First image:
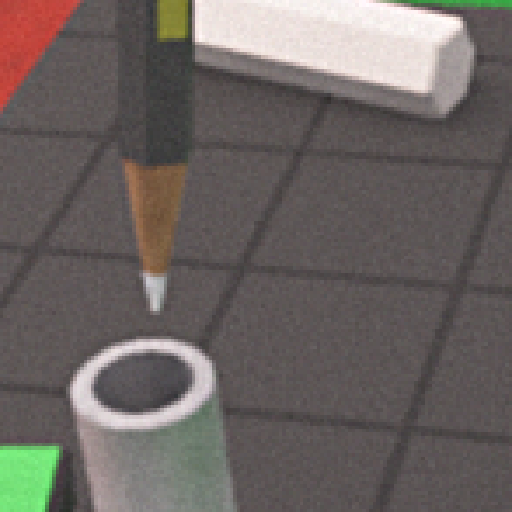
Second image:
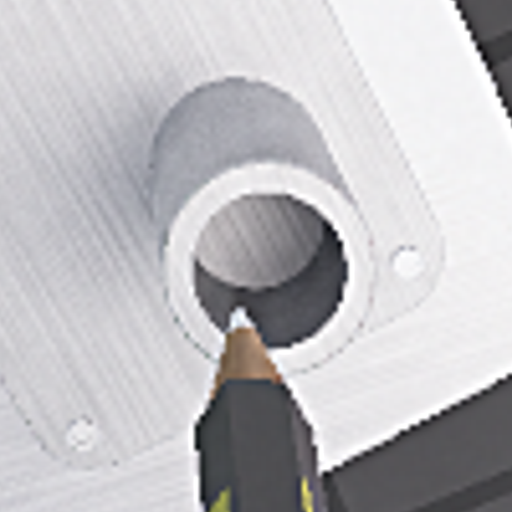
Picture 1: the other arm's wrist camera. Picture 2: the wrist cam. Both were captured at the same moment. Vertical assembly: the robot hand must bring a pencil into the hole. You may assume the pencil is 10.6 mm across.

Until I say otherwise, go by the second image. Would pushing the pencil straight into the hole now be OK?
Not yet. Swing the pencil's rear end 11.9° up in the image, pivoting on its leading end. Shift the pencil 3.8 mm right. Then push it straight in.
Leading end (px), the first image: [155, 310]
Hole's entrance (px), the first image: [143, 381]
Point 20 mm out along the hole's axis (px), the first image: [123, 272]
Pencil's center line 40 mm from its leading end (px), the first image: [156, 43]
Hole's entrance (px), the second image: [269, 271]
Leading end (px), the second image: [238, 314]
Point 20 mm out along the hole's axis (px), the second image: [282, 313]
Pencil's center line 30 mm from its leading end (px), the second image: [257, 456]
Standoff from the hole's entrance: 13.9 mm
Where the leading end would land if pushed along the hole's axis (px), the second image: [232, 285]
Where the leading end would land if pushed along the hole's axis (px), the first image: [168, 385]
